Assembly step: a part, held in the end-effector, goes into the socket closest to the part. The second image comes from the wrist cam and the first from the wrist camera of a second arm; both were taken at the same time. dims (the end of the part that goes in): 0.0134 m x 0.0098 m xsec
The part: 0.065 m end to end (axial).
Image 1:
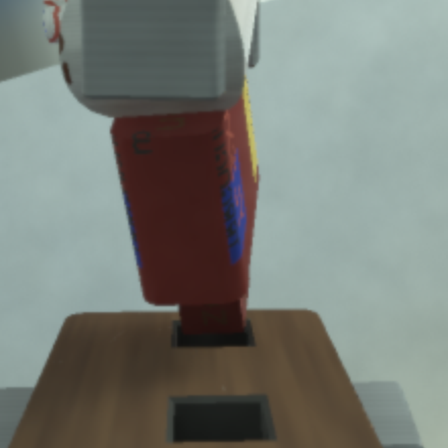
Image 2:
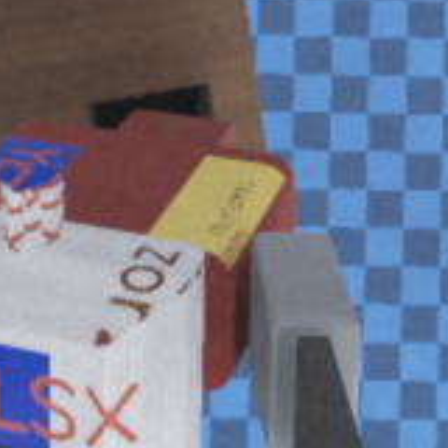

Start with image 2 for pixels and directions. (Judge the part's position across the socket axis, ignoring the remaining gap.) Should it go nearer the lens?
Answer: Yes
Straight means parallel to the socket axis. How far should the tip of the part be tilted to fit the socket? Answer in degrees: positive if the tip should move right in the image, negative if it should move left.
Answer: -23°
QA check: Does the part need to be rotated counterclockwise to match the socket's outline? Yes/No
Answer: Yes
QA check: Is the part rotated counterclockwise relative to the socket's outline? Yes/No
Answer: No
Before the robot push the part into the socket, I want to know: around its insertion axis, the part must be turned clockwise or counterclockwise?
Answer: Counterclockwise
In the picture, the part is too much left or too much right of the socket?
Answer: Too much right
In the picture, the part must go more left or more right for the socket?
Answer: More left
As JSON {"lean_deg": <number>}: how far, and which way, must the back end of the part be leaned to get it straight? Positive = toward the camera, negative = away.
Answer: {"lean_deg": -11}
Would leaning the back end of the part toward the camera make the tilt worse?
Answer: Yes
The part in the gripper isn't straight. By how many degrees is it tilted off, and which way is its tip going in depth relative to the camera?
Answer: 11°, tip away from the camera
